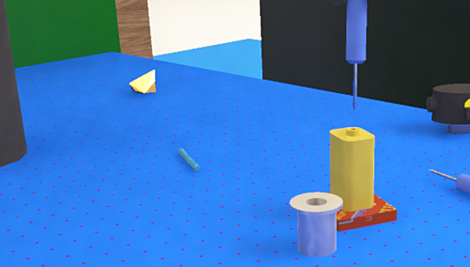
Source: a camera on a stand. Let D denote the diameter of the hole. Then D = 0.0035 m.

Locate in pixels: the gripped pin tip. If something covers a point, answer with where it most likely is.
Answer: [354, 112]
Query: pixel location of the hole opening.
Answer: [352, 129]
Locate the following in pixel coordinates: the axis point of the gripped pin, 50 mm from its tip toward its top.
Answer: [356, 21]
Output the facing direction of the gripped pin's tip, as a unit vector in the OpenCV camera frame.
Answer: [-0.03, 0.96, 0.28]
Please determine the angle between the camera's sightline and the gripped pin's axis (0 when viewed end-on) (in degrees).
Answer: 81°
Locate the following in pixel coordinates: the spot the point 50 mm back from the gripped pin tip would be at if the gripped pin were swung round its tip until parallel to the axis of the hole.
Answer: [354, 22]
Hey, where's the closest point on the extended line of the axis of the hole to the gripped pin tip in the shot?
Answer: [352, 115]
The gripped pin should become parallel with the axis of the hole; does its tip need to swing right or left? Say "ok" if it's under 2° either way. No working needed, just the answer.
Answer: ok
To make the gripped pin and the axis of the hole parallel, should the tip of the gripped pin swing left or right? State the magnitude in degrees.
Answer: right, 1°
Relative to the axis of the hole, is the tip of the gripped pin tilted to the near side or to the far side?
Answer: near side
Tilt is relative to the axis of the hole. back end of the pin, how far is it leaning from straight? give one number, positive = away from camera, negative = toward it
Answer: +6°
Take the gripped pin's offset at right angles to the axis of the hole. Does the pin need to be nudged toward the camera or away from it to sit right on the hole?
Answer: Toward it
